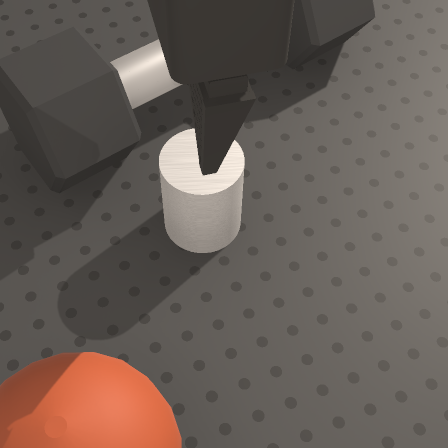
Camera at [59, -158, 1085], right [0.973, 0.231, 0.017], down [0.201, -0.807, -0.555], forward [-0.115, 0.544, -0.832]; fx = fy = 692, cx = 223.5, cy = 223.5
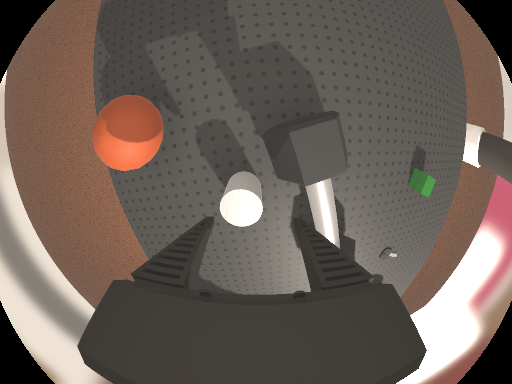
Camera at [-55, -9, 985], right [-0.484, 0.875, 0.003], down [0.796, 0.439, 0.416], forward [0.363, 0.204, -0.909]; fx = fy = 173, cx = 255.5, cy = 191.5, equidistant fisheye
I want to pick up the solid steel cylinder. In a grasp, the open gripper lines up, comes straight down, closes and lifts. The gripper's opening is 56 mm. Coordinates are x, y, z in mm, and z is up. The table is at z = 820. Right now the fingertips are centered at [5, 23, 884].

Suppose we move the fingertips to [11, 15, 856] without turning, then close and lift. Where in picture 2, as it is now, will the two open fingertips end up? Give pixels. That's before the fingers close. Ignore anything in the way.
[210, 202] and [275, 203]

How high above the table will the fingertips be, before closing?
36 mm

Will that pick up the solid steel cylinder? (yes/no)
yes
